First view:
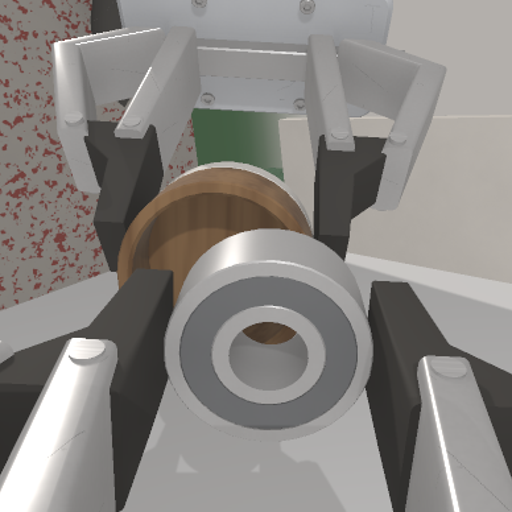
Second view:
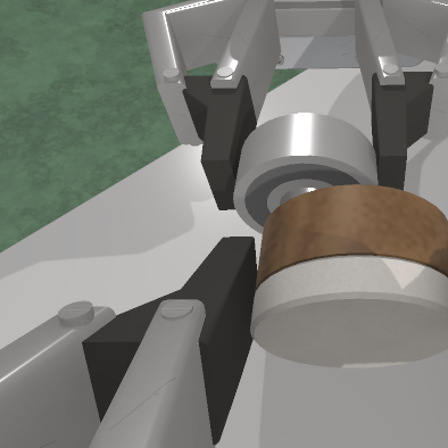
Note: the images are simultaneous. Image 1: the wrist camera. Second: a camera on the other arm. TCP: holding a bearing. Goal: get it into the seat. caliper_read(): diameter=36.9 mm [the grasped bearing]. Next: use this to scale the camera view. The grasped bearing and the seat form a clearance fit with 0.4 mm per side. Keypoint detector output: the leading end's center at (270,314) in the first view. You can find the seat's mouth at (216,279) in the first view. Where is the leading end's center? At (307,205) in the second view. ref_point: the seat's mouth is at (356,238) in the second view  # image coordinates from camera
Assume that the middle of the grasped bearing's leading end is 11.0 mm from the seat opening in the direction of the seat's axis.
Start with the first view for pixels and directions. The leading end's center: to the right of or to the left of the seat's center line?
right
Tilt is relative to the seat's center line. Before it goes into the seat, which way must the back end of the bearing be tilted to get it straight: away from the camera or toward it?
The back end must be tilted 3.6° toward the camera.
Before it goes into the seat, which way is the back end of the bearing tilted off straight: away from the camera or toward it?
The back end is tilted 3.6° away from the camera.
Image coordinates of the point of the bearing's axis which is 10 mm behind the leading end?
(269,342)
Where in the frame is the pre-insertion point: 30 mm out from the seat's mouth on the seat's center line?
(190,349)
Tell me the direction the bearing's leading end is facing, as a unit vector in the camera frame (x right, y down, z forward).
[0.00, -0.30, 0.95]
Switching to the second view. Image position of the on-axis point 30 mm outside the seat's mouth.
(356,143)
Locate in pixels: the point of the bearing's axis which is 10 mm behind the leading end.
(308,175)
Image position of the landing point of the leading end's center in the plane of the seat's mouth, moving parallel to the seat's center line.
(304,243)
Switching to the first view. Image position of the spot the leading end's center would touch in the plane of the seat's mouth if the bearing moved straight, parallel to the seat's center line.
(273,291)
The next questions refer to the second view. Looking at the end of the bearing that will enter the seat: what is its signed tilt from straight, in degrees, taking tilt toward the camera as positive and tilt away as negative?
4.0°
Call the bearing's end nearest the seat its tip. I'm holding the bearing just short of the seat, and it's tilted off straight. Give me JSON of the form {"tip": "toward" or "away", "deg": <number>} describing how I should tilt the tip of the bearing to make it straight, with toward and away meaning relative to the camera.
{"tip": "away", "deg": 4.0}
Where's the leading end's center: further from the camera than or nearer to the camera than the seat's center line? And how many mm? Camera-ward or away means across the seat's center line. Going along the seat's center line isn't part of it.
3 mm further
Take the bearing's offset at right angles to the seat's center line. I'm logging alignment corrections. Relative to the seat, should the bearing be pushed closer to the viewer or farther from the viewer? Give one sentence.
It should be pushed closer to the viewer.
